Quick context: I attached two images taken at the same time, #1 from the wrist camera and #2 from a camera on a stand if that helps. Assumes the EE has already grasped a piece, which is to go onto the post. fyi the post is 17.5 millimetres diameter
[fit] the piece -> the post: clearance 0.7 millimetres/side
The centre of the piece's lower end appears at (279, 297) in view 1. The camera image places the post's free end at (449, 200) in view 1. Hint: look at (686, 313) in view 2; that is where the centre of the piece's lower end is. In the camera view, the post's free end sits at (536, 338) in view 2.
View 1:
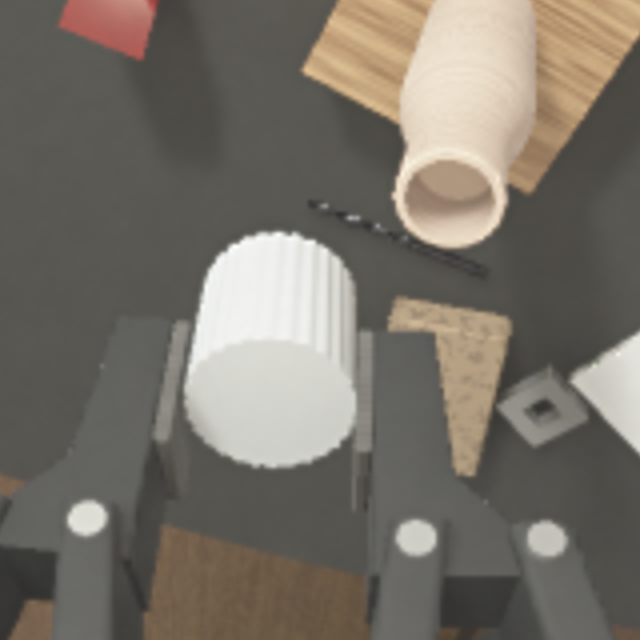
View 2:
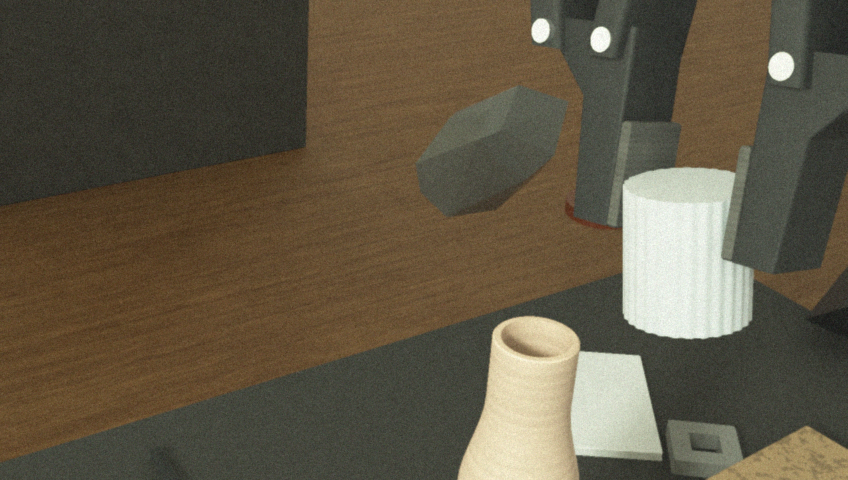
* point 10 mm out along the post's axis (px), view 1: (443, 232)
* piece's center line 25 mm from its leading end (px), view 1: (270, 405)
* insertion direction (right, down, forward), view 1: [0.14, -0.52, 0.84]
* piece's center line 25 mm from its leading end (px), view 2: (689, 185)
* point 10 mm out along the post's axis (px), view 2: (541, 294)
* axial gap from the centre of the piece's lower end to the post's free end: 12.5 mm
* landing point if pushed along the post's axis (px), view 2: (676, 369)
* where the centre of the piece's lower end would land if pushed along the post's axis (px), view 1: (297, 255)

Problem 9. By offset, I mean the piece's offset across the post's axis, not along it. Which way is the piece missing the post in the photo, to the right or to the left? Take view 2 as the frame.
It's missing it to the right.

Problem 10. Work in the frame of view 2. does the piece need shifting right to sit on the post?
no

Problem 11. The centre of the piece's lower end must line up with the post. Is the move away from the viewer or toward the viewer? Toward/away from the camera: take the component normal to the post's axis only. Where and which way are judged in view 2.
away

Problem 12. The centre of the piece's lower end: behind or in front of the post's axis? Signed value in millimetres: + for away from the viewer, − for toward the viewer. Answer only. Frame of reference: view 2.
-3.2

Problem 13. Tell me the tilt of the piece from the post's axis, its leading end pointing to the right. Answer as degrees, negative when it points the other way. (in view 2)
8

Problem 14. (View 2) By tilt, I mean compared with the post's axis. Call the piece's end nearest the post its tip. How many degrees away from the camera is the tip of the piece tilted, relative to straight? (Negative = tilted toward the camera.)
-7°

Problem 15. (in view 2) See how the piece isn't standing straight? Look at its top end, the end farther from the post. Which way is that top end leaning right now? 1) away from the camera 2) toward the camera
1

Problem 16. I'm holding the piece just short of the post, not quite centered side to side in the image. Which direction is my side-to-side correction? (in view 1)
Rightward.

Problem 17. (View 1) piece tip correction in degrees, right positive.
11

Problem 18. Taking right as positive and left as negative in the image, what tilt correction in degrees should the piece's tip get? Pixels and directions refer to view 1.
11°
